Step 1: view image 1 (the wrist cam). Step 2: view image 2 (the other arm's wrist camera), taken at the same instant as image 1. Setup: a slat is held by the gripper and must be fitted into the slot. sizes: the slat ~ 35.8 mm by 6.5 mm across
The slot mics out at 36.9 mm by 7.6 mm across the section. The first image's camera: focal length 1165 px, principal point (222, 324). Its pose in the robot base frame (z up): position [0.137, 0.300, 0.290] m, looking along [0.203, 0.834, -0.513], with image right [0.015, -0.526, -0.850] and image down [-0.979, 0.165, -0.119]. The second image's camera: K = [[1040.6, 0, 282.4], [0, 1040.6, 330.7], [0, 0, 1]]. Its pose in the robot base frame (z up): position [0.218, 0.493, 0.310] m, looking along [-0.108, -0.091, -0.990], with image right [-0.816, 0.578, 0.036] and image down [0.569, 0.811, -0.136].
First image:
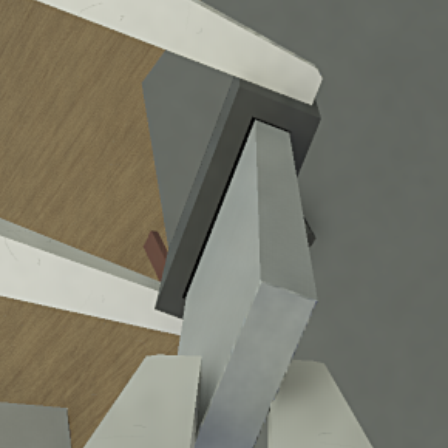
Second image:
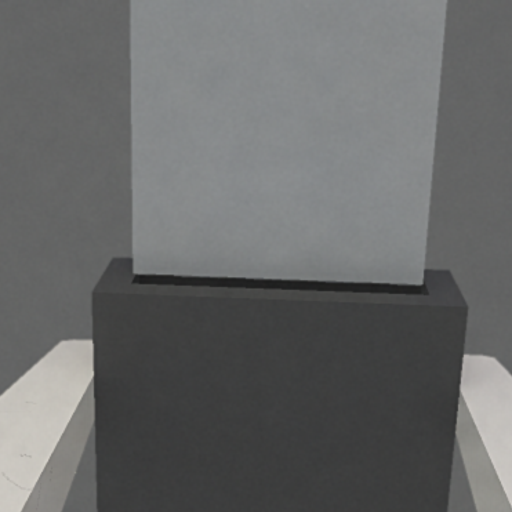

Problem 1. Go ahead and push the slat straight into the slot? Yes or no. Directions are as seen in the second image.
Yes. It's lined up and straight, so guide it straight in.
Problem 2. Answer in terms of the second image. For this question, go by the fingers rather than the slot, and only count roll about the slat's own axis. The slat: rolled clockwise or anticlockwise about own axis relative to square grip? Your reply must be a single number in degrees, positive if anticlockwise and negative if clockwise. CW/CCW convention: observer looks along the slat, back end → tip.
-18.9
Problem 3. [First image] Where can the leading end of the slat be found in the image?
(236, 216)
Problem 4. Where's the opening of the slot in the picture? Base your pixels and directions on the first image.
(235, 216)
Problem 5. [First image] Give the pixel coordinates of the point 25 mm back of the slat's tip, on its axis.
(235, 256)
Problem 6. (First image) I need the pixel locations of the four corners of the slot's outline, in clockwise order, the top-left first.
(252, 116), (291, 131), (219, 311), (181, 297)
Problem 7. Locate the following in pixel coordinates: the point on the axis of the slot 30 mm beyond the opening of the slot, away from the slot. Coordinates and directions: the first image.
(232, 265)
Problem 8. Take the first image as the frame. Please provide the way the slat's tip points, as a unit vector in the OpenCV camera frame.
[0.02, -0.35, 0.94]
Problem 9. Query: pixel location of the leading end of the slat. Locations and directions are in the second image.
(278, 273)
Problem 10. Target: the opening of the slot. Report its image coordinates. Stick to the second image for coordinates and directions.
(280, 280)
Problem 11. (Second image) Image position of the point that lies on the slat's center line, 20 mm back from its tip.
(284, 113)
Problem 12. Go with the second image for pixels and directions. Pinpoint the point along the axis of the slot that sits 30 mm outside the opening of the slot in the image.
(290, 34)
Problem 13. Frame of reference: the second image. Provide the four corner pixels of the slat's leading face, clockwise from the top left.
(140, 260), (416, 271), (422, 286), (133, 274)
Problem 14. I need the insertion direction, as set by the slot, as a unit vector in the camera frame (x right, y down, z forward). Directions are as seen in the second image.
[-0.04, 0.94, 0.33]
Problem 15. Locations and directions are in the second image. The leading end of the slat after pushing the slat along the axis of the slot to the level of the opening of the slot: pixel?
(278, 280)
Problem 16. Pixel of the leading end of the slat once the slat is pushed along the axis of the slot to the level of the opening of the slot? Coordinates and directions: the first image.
(236, 215)
